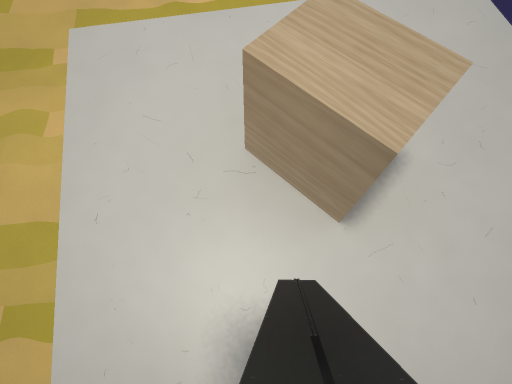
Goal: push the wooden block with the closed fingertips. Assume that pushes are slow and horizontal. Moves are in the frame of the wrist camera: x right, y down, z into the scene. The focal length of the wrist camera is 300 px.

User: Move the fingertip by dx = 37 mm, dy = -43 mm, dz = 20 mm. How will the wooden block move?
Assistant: It slides, and turns counterclockwise by about 15° (seen from above).

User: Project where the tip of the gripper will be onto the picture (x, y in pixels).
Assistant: [376, 176]

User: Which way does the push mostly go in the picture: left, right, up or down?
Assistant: up

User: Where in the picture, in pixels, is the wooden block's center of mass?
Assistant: [334, 114]

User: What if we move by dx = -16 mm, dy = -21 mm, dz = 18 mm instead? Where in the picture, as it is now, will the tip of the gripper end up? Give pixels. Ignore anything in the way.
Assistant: [252, 229]

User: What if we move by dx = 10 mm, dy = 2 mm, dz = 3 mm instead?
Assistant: [323, 297]

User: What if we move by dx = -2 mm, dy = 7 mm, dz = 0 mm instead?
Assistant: [289, 316]
